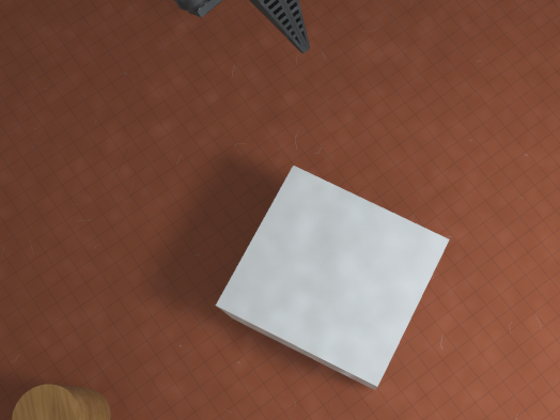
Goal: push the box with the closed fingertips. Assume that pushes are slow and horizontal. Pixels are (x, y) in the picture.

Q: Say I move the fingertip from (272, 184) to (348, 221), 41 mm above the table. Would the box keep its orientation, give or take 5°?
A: No
